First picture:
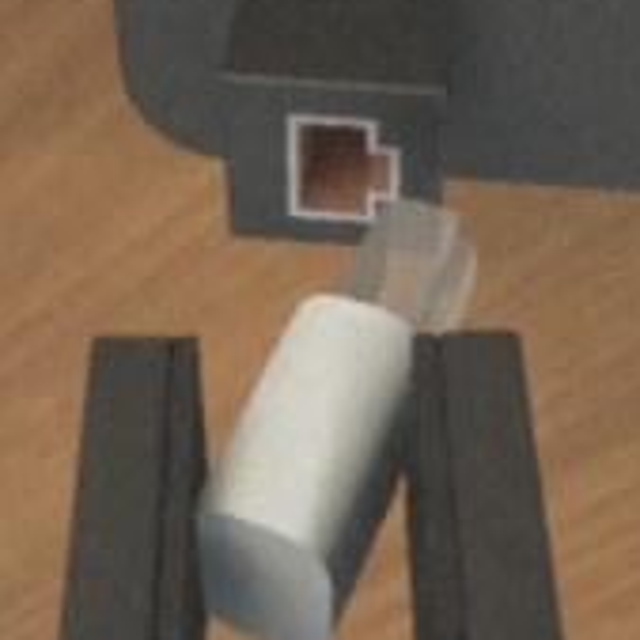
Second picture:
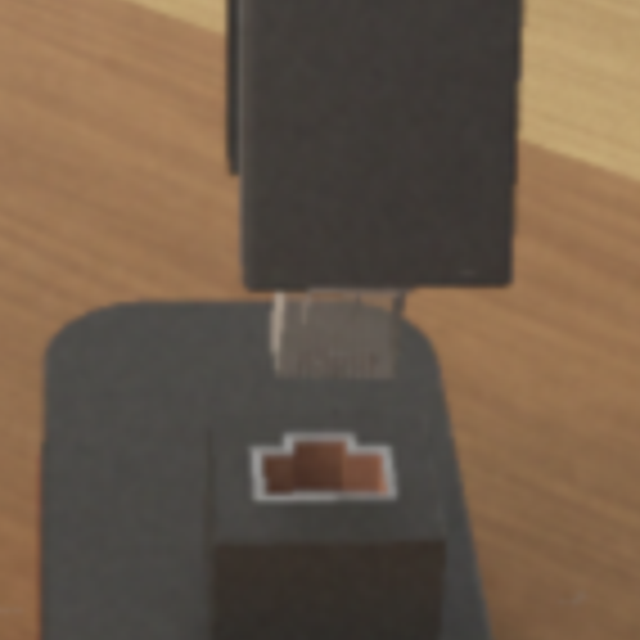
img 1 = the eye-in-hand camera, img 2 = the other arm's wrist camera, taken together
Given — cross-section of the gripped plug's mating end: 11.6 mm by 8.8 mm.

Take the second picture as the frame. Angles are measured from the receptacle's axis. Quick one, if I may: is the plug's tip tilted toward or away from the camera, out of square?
Away
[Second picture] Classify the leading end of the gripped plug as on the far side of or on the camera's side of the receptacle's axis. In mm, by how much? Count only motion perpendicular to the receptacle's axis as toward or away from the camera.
far side, 9 mm
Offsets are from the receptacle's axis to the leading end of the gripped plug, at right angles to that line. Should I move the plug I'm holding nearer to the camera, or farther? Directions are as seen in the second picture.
I should move it nearer.
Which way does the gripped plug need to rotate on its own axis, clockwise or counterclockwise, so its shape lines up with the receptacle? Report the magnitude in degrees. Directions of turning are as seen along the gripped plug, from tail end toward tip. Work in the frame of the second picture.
0 degrees
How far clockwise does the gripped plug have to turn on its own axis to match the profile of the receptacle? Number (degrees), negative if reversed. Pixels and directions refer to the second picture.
0
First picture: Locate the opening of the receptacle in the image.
[332, 169]
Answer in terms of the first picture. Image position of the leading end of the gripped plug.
[421, 243]
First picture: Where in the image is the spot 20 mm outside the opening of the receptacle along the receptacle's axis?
[308, 324]
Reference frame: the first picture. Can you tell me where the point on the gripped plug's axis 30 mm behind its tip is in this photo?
[299, 497]
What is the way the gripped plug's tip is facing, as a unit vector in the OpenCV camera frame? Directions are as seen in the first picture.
[0.40, -0.61, 0.68]
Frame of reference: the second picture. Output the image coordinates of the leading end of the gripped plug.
[332, 353]
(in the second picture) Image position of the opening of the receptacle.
[323, 473]
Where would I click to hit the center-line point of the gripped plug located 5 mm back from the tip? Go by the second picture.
[337, 320]
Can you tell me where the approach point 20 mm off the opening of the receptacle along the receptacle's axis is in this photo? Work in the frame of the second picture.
[331, 299]
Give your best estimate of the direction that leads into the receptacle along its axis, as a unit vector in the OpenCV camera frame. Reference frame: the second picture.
[-0.07, 0.84, 0.53]
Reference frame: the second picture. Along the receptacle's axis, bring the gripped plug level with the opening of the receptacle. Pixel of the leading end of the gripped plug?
[329, 419]
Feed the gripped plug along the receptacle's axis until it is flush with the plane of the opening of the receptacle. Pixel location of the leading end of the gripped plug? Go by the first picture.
[426, 185]
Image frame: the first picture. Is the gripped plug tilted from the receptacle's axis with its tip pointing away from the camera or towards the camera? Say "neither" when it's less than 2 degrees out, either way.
towards
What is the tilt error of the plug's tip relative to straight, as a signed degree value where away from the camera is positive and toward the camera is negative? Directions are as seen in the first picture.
-3°
